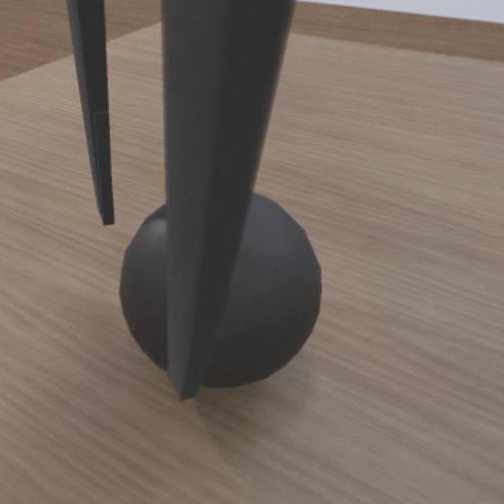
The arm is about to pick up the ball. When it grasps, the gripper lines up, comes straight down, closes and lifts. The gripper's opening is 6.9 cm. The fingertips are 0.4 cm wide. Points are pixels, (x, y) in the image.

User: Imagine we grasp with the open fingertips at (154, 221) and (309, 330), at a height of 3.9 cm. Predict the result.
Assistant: It's held firmly, and lifts cleanly.
